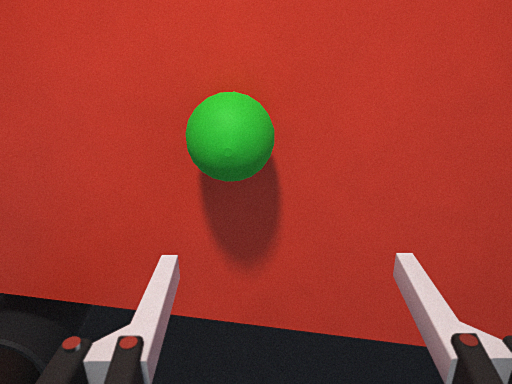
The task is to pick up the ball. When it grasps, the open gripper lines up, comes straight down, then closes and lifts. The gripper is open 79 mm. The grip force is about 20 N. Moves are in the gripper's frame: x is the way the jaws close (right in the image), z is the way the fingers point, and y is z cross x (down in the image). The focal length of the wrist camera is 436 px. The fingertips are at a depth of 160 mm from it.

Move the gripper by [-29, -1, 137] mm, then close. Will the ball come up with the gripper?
Yes
